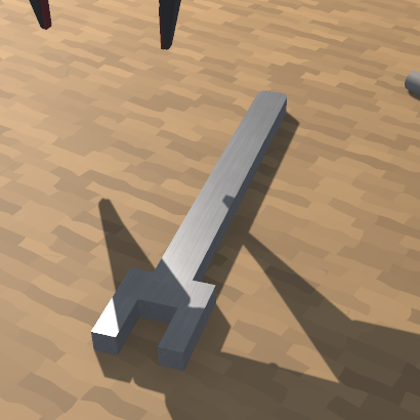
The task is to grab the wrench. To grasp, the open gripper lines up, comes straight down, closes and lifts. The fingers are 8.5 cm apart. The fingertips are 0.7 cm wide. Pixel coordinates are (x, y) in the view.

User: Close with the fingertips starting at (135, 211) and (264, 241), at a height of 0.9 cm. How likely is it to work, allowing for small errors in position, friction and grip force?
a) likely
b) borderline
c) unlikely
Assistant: b
